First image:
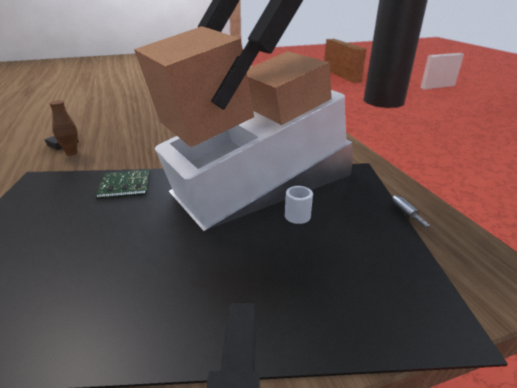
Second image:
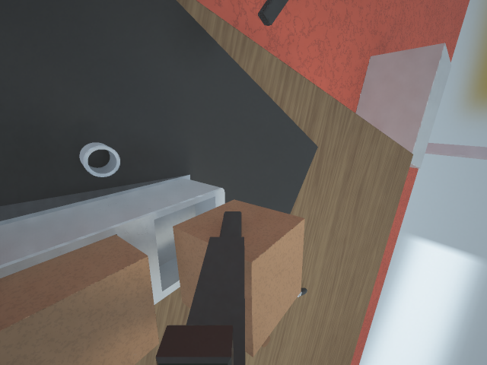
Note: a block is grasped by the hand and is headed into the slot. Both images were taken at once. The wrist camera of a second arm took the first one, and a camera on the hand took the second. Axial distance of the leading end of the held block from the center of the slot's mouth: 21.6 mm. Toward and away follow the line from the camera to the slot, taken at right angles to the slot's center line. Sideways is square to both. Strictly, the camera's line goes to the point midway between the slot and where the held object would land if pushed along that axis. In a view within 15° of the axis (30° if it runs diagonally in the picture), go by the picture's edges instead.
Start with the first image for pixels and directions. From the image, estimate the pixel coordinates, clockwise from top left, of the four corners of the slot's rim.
(169, 143), (224, 116), (259, 137), (198, 169)

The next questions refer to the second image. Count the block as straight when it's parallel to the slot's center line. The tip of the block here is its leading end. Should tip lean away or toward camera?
toward

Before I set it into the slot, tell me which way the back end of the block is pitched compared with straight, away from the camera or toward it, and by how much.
Toward the camera by 2.5°

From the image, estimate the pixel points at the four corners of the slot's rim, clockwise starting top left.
(153, 219), (215, 196), (216, 254), (162, 291)

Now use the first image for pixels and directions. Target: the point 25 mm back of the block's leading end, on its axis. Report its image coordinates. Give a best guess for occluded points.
(198, 92)

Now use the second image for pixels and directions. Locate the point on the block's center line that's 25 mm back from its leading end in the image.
(234, 258)

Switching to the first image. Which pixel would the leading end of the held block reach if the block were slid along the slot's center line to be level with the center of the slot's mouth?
(212, 141)

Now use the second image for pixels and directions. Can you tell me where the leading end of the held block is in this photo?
(210, 246)

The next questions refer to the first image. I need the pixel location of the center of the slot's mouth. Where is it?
(212, 140)

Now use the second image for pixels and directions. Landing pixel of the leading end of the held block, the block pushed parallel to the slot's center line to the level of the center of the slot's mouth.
(191, 237)

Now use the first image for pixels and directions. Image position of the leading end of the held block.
(205, 119)

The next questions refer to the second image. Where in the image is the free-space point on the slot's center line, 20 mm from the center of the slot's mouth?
(207, 248)

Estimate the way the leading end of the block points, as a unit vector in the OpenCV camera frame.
[-0.78, -0.15, 0.61]

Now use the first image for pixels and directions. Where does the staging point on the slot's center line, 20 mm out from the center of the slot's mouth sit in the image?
(206, 120)

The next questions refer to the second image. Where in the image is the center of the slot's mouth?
(190, 240)

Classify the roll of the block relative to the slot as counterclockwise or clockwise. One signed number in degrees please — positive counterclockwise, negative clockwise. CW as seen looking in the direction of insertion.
0.9
